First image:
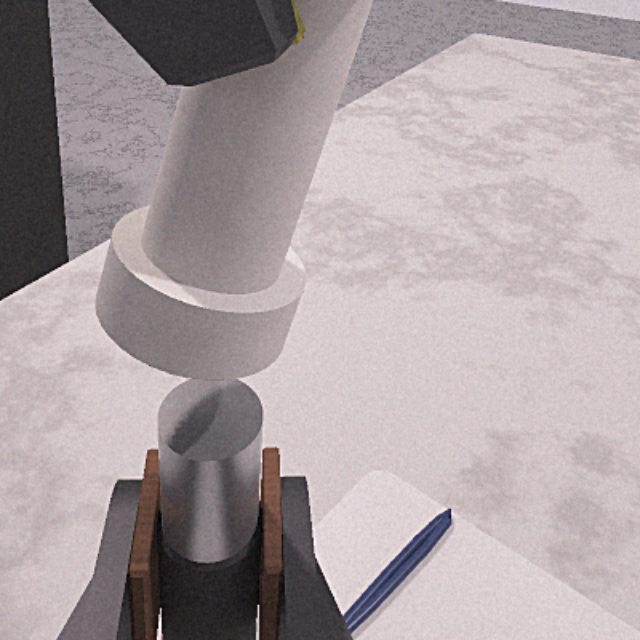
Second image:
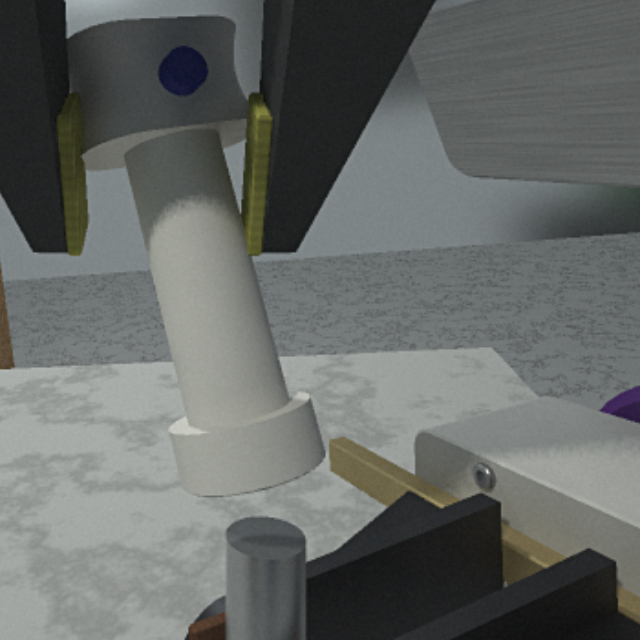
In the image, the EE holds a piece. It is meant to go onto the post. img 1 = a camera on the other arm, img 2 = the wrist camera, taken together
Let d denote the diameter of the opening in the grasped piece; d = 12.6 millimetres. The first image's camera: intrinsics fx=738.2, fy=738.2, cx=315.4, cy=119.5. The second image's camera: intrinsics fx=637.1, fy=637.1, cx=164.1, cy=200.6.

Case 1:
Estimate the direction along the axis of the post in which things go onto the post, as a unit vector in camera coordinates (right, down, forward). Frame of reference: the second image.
[0.00, 1.00, 0.01]

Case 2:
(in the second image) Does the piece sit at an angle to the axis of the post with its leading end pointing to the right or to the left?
right

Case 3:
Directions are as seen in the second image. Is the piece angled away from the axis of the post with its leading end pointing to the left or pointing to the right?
right

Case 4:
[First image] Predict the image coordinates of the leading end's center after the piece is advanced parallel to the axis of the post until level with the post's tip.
(193, 391)

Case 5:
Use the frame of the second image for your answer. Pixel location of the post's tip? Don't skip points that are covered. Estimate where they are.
(265, 536)

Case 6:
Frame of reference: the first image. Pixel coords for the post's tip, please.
(210, 415)

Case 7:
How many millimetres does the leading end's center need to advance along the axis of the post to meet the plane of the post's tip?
11.4 mm

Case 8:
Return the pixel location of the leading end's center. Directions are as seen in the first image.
(192, 316)

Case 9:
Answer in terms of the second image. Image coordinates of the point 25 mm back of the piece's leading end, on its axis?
(209, 295)

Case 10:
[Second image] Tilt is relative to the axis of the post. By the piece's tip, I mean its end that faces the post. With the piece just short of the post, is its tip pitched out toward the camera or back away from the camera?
Out toward the camera

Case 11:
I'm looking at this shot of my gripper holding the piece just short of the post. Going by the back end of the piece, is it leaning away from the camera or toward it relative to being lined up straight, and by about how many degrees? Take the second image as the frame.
Away from the camera, 7.9°

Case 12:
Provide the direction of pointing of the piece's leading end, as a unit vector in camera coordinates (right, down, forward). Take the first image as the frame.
[-0.30, 0.91, 0.29]

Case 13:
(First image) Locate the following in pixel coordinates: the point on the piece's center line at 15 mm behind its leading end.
(229, 194)

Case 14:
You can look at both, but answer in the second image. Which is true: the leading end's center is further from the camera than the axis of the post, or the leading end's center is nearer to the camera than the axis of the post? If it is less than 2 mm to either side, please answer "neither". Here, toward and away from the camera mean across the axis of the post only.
nearer

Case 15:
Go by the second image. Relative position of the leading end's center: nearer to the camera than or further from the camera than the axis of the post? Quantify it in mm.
3.6 mm nearer

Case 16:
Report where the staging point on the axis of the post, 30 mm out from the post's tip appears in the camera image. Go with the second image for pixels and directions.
(266, 332)

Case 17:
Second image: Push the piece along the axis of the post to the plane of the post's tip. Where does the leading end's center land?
(253, 549)

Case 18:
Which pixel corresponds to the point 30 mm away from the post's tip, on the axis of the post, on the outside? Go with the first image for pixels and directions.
(211, 189)

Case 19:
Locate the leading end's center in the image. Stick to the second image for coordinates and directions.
(253, 469)

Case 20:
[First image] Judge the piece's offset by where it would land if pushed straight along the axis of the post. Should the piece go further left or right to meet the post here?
right

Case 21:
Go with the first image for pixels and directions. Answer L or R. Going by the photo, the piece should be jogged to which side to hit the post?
R
